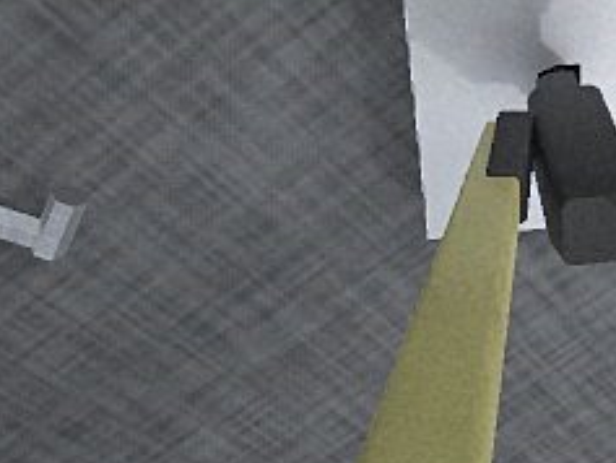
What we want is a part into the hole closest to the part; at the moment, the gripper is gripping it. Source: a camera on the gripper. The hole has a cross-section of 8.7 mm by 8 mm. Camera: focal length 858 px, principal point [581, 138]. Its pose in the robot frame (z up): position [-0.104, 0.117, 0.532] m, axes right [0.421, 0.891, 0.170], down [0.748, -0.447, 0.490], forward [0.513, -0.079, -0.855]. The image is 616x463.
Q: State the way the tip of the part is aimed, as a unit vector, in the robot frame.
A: [0.00, 0.00, -1.00]
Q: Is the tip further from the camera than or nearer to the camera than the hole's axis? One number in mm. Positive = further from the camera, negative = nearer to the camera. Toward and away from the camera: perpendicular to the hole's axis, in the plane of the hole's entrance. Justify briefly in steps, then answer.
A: Tip at [554, 91], hole at [559, 86]
Gap along the axis ≈ 1.1 mm
Pushed straight in, it lands at [553, 88]
Its miss has a component of 0.3 px further from the camera
Scale that way ≈ 4.67 px/mm
Offset = 0.3 / 4.67 = 0.1 mm
So: 0.1
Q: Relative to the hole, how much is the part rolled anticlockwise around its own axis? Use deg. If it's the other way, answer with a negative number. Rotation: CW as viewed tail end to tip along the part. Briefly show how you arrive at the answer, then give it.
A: Across its tip, its midline runs from [535, 92] to [573, 89]
Matched to the hole, that would run from [535, 92] to [573, 89]
So it's rolled about 0°
So: 0
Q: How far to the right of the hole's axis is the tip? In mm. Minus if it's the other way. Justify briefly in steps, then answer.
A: Tip at [554, 91], hole at [559, 86]
Gap along the axis ≈ 1.1 mm
Pushed straight in, it lands at [553, 88]
Its miss has a component of 6.4 px to the left
Scale that way ≈ 5.24 px/mm
Offset = 6.4 / 5.24 = 1.2 mm
So: -1.2
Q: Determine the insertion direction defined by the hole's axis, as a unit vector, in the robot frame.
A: [0.00, 0.00, -1.00]
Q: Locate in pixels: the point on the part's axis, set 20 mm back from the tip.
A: [571, 143]
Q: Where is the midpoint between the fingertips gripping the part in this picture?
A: [581, 134]
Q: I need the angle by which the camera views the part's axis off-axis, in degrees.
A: 28°
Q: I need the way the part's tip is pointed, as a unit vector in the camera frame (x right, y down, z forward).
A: [-0.17, -0.49, 0.85]
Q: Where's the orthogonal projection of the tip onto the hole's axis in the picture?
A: [560, 88]
